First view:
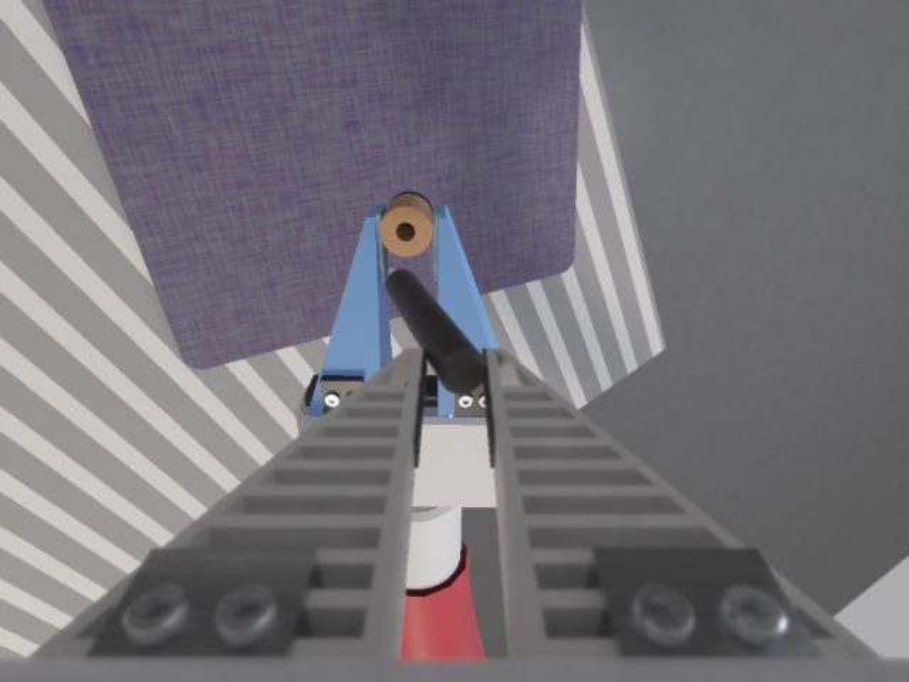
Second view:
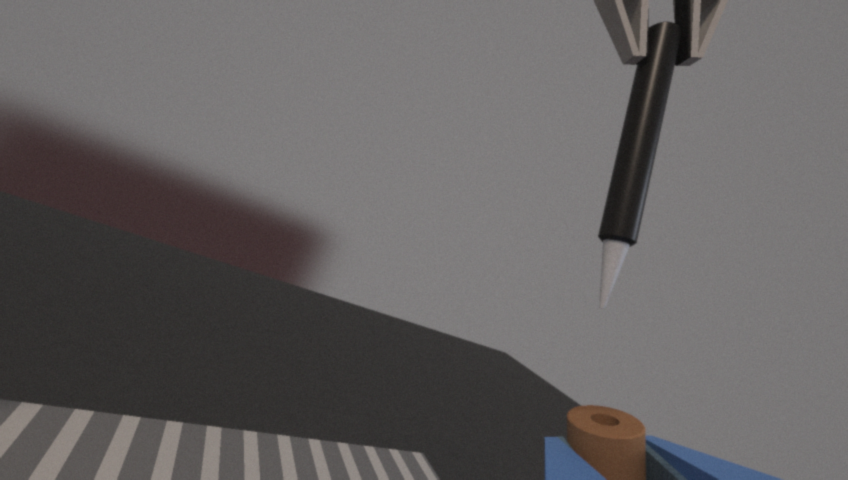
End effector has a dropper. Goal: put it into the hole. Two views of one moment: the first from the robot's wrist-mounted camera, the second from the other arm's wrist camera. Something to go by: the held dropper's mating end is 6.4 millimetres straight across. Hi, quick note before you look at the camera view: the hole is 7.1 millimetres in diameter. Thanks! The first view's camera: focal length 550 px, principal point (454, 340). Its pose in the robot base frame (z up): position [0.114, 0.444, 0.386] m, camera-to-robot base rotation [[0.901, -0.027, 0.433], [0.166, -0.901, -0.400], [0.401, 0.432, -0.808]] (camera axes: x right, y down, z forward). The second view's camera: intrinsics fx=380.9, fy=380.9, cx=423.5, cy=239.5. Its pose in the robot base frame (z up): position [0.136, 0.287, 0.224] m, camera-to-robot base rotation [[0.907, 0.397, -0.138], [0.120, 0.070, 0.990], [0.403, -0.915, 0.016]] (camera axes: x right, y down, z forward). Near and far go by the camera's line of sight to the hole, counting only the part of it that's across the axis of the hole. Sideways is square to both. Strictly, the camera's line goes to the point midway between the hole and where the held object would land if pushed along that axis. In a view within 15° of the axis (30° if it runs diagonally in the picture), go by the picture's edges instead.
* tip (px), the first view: (390, 269)
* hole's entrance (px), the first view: (405, 231)
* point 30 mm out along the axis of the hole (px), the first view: (398, 259)
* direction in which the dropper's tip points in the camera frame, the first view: [-0.27, -0.35, 0.89]
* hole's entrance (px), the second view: (604, 419)
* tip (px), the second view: (601, 308)
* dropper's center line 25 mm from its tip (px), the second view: (621, 216)
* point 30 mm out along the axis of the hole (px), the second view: (604, 306)
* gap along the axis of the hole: 3.02 cm
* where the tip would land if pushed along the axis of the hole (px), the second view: (601, 425)
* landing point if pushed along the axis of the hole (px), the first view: (399, 240)
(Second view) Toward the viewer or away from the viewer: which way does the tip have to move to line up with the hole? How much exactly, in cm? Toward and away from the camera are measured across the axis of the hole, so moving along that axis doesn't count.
away, 0.40 cm
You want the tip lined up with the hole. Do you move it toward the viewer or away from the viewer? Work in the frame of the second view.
away
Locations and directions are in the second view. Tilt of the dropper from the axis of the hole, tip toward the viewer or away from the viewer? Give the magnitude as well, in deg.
toward, 13°
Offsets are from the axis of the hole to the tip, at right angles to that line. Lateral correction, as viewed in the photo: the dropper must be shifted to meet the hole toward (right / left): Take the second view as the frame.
Right
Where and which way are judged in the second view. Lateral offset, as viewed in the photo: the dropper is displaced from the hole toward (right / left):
Left
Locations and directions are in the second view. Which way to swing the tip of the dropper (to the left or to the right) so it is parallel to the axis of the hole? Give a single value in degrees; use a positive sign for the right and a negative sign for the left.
11
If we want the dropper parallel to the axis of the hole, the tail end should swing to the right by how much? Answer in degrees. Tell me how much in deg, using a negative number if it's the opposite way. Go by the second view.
-11
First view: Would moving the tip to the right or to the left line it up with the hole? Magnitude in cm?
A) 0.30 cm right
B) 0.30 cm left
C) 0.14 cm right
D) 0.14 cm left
C
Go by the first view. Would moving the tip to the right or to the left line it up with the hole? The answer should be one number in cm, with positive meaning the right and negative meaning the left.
0.14
